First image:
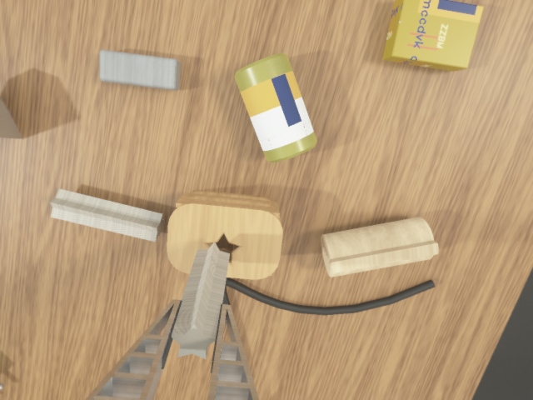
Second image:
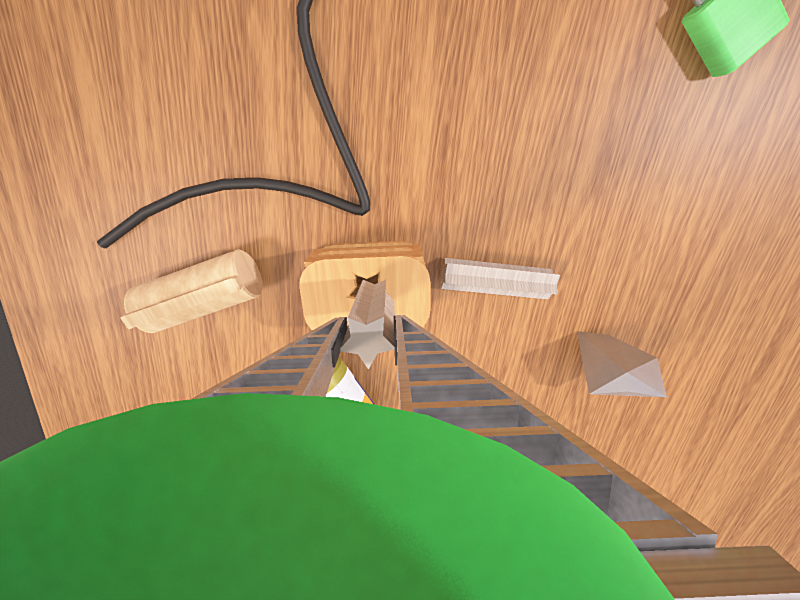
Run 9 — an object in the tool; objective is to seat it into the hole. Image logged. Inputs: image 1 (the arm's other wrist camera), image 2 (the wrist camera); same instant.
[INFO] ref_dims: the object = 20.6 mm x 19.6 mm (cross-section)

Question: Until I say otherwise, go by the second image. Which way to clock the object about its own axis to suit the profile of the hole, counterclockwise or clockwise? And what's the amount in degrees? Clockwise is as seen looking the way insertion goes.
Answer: Counterclockwise, 1°
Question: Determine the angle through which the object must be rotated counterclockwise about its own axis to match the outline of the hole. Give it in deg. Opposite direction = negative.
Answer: +1
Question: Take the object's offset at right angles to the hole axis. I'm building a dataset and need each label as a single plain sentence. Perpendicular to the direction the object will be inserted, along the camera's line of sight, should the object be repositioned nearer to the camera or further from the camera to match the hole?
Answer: It should be repositioned further from the camera.
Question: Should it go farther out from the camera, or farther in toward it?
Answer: Farther out from the camera, 1 mm.
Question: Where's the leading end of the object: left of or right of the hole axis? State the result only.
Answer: Right
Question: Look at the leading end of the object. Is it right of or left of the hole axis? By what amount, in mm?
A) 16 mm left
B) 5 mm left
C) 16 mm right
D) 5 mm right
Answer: D
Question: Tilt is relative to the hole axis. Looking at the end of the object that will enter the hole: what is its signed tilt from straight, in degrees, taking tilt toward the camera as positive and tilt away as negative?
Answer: -8°
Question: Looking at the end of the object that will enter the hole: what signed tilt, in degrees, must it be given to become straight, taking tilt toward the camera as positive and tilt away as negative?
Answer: 8°
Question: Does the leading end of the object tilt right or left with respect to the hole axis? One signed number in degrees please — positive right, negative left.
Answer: +1
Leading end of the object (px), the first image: [213, 256]
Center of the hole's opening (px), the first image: [222, 250]
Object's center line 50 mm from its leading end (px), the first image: [201, 308]
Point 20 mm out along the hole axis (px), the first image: [219, 262]
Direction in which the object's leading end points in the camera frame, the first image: [-0.01, -0.38, 0.93]
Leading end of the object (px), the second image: [375, 295]
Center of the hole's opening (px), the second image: [367, 289]
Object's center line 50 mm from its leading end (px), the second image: [370, 321]
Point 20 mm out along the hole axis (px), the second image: [365, 303]
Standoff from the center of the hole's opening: 10 mm
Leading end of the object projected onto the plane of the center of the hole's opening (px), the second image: [375, 288]
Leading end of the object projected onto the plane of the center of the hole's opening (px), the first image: [215, 250]
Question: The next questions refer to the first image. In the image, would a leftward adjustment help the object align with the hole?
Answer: No
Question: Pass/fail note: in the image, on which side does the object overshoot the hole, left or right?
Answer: Left
